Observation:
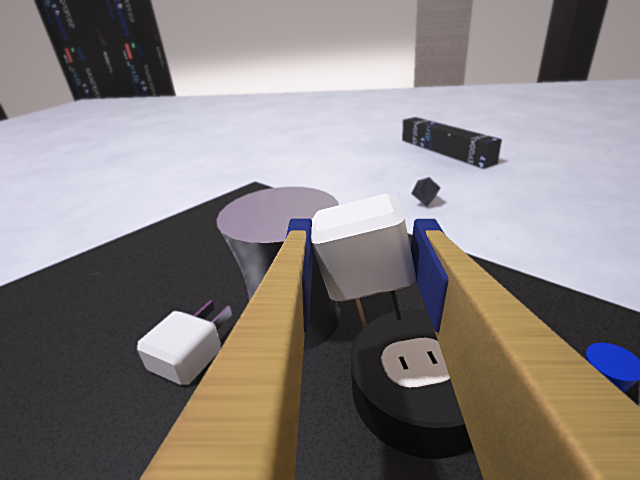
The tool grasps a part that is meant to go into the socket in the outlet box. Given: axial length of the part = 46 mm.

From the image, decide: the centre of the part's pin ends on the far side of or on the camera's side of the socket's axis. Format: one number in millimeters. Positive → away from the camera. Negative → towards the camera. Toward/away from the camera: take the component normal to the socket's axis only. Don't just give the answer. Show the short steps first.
Leading end at (381, 318), socket at (417, 360)
Gap along the axis ≈ 28.6 mm
Pushed straight in, it lands at (381, 369)
Its miss has a component of 13.2 px towards the camera
Scale that way ≈ 1.91 px/mm
Offset = 13.2 / 1.91 = 6.9 mm
So: -6.9
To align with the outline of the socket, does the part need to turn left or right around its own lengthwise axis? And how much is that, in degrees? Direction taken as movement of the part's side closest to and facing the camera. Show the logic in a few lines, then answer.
Across its leading end, its midline runs from (363, 322) to (400, 314)
Matched to the socket, that would run from (363, 324) to (399, 312)
So it's rolled about 9° left
So: right, 9°
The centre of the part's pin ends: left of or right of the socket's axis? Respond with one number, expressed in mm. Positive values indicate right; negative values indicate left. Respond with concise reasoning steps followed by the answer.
Leading end at (381, 318), socket at (417, 360)
Gap along the axis ≈ 28.6 mm
Pushed straight in, it lands at (381, 369)
Its miss has a component of 36.3 px left
Scale that way ≈ 2.44 px/mm
Offset = 36.3 / 2.44 = 14.9 mm
So: -14.9
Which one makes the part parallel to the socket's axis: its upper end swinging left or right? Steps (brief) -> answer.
Leading end at (381, 318)
30 mm back along its center line: (364, 252)
If it were straight, that would be at (381, 251)
The difference has a component of 17.7 px left
At about 2.98 px/mm, that's 17.7 / 2.98 = 5.9 mm
Its upper end leans asin(5.9 / 30) = 11° that way, so its leading end points right
So: right
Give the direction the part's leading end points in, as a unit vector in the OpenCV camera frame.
[0.27, 0.84, 0.47]
